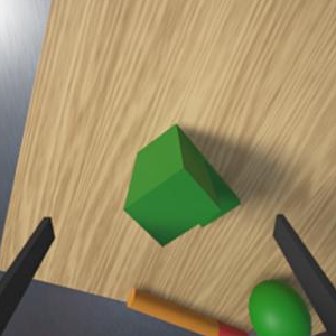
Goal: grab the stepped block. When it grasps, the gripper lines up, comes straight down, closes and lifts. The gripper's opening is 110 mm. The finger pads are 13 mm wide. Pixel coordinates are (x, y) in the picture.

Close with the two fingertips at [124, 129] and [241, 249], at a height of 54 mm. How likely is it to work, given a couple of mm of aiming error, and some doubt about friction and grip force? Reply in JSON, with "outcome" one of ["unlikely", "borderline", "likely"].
{"outcome": "likely"}
